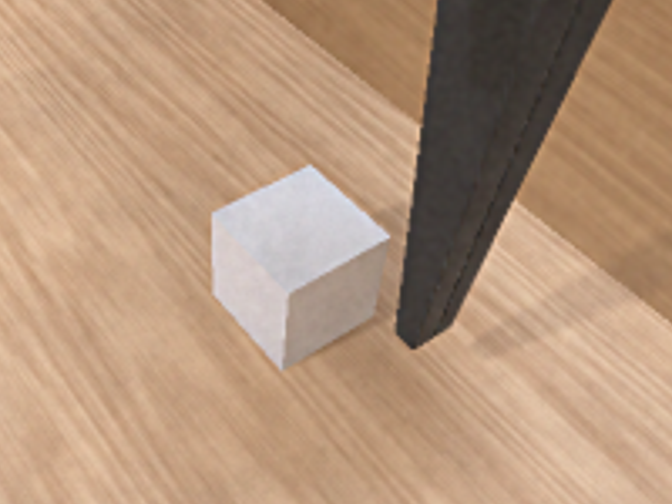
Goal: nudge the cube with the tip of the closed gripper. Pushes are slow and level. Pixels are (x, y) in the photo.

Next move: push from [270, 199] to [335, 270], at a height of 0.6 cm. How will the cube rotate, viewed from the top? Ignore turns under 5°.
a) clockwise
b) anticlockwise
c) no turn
a
